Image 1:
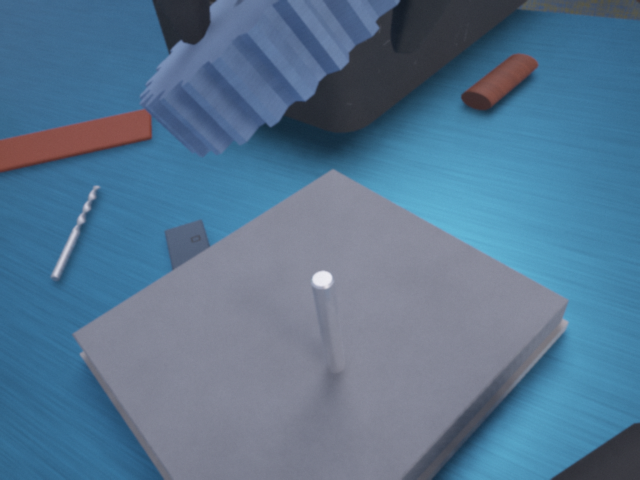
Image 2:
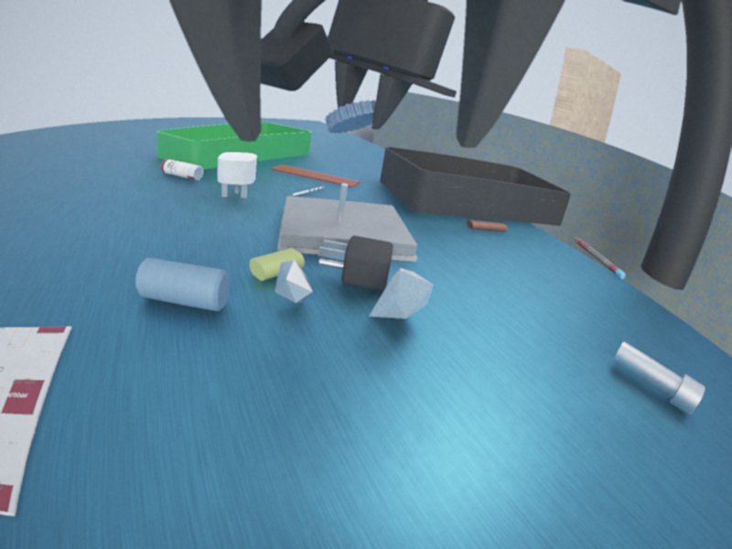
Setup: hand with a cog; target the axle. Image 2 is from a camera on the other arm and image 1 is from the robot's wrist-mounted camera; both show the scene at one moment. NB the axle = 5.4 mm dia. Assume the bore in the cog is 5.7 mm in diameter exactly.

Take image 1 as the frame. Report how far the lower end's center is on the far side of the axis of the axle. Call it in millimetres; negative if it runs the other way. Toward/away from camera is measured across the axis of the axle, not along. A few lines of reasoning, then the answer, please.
Image 1: lower end at (291, 50), axle at (322, 278)
Image 2: lower end at (356, 123), axle at (344, 184)
Let g be the gap along the axis, d the offset away from image 1's camera, and s the offset to the right in image 1
s ≈ 0.7 mm
In image 1 it looks 37.7 mm out along the axis: 0.68 g + 0.74 d = 37.7
In image 2 it looks 50.9 mm out along the axis: 0.97 g + 0.22 d - 0.12 s = 50.9
Solving: g = 51.8 mm, d = 3.3 mm
So: 3.3
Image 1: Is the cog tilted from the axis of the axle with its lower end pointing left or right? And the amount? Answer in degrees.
right, 31 degrees
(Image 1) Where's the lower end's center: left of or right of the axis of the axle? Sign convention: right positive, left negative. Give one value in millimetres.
0.7
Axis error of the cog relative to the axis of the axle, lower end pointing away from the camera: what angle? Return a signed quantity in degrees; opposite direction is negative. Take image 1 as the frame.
-6
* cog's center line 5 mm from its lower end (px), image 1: (271, 25)
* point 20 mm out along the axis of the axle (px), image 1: (311, 211)
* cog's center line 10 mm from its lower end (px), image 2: (353, 112)
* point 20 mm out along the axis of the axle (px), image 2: (348, 161)
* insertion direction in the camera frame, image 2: [-0.16, 0.87, 0.46]
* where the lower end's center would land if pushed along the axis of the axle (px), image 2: (347, 183)
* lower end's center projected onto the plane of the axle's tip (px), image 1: (323, 267)
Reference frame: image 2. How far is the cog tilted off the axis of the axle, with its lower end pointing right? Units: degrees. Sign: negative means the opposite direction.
24
